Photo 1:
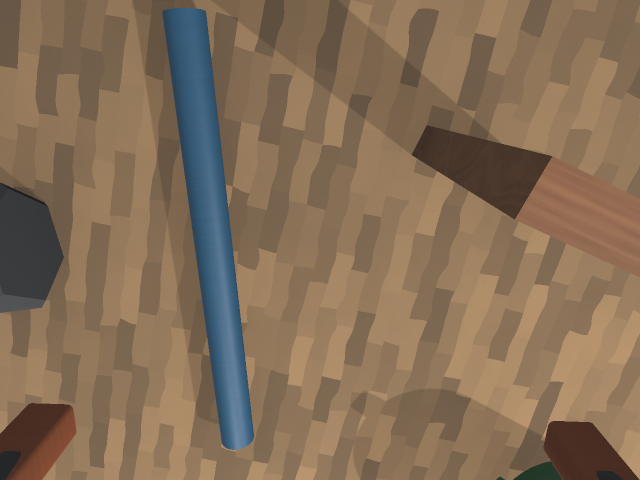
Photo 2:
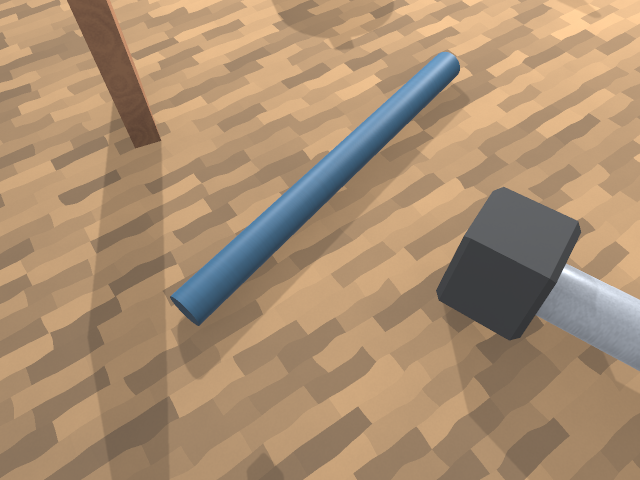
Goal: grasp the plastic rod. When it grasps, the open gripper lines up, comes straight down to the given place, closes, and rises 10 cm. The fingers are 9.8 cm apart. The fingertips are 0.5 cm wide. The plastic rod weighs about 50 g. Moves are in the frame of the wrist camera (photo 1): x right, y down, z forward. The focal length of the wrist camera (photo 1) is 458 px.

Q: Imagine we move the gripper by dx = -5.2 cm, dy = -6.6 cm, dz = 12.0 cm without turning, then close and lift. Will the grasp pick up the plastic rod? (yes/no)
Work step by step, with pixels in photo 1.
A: Open fingertips: (101, 179) and (309, 186)
Their height above the table: 0.8 cm
Way in: clear.
The fingers overlap it by 1.0 cm from their tips.
Width at the pads: 1.8 cm
Once gripped, the pads press on it about 5° from head-on.
Weight: about 50 g
Center of mass: (214, 255), 3.6 cm horizontally from the middle of where it's gripped
The pads can hold that.
Answer: yes

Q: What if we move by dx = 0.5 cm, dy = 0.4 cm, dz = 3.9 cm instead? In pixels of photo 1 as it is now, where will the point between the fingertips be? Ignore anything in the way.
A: (331, 388)

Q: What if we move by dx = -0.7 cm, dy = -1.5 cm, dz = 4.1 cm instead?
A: (288, 322)

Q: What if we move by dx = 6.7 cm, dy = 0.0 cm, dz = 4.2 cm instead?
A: (536, 369)

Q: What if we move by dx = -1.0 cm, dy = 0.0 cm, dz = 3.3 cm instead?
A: (277, 379)

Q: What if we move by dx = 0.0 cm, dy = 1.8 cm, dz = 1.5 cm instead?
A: (312, 474)
